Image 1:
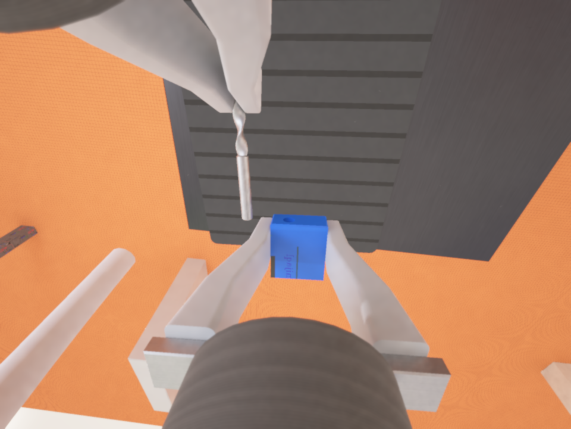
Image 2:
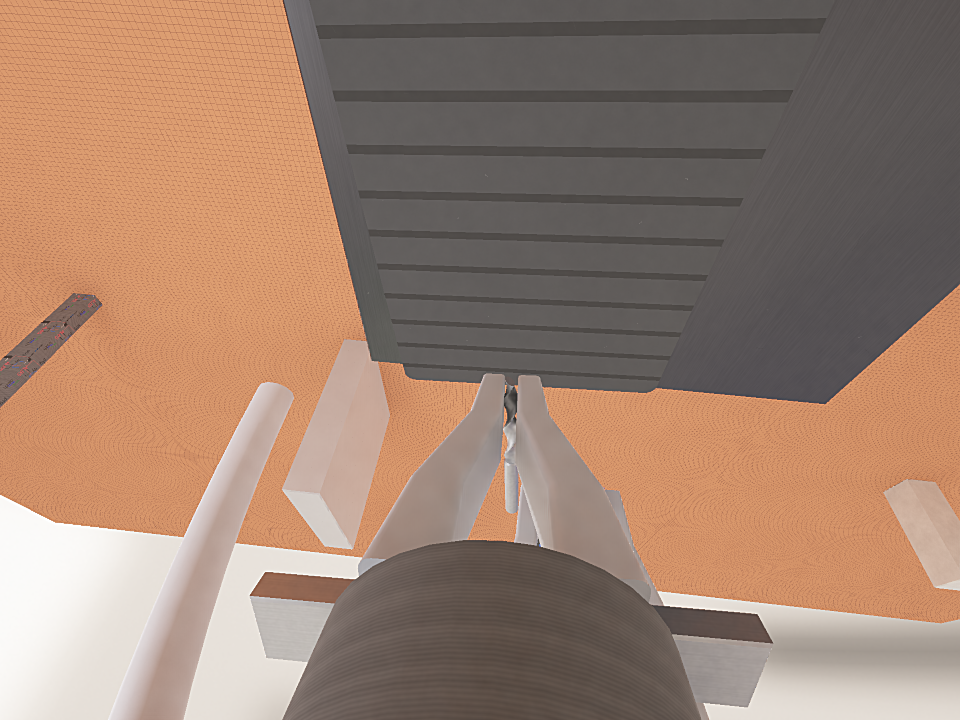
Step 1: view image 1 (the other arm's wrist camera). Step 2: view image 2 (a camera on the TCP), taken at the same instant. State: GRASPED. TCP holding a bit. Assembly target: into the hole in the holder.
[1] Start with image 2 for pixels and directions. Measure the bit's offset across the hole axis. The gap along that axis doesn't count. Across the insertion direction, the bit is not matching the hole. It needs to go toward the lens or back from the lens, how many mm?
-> Back from the lens, 11 mm.

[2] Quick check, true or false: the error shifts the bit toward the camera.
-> True

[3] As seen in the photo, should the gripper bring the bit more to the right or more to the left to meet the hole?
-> It should bring it more to the right.

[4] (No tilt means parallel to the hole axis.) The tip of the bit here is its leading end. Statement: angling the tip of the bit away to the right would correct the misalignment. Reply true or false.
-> false
